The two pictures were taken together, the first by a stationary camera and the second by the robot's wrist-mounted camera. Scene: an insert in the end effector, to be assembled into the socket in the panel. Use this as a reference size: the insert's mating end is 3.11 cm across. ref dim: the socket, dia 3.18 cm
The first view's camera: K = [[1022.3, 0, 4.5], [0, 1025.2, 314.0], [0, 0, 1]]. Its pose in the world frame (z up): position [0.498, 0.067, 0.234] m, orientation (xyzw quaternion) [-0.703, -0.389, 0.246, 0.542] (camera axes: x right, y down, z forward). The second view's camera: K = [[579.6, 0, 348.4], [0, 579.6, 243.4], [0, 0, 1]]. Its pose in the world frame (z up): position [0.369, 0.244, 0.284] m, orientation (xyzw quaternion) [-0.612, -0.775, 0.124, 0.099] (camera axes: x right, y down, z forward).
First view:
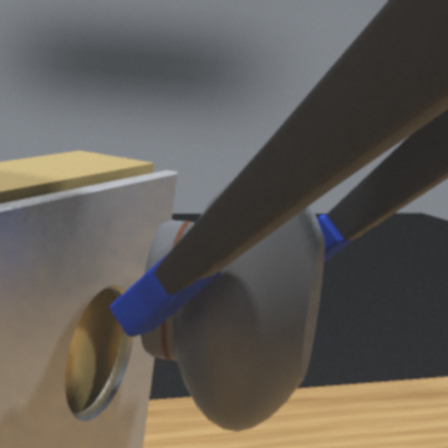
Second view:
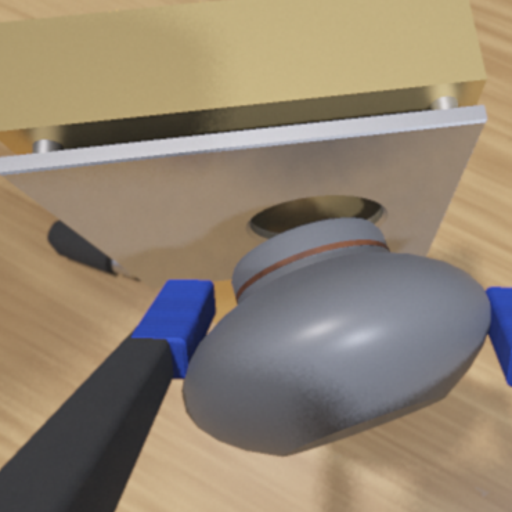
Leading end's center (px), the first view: (157, 288)
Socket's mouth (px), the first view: (101, 353)
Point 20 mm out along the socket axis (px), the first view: (176, 374)
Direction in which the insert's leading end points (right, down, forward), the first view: [-0.93, -0.13, 0.35]
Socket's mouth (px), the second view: (317, 224)
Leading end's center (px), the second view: (306, 255)
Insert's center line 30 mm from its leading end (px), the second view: (356, 403)
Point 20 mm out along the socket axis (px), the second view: (326, 306)
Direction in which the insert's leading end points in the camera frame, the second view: [-0.33, -0.88, 0.34]
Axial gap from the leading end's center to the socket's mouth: 14 mm
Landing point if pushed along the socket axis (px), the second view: (300, 192)
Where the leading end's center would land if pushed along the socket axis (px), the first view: (104, 275)
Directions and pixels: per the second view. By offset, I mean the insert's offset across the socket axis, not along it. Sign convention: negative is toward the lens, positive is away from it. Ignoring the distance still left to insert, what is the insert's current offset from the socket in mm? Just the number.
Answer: -20
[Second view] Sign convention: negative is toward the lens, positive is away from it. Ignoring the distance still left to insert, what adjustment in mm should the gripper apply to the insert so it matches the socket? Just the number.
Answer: 20
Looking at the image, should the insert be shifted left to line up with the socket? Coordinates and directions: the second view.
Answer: No
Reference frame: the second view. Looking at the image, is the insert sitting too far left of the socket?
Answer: Yes
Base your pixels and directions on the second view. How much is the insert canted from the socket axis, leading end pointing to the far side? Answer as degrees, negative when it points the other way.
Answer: 2.9
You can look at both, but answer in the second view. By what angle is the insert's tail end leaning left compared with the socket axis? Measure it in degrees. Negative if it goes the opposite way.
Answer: -11.9
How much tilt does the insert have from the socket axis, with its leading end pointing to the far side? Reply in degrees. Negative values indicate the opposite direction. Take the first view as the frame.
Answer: -10.6
